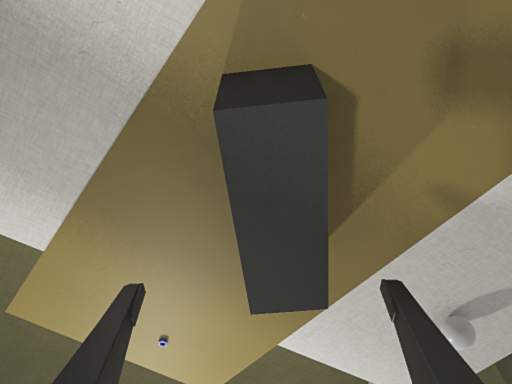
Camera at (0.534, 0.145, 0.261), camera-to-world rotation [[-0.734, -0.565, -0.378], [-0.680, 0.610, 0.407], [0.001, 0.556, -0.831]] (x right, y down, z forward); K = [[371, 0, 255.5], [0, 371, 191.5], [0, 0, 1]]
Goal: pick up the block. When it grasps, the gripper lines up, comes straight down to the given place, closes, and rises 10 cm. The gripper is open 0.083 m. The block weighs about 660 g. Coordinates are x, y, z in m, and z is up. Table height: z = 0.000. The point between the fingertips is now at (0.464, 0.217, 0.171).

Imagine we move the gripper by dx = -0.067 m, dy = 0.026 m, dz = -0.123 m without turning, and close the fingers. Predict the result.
A finger hits the block on the way in.

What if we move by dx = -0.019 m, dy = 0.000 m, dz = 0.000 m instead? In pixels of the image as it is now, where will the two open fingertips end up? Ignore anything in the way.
(188, 311) and (411, 307)
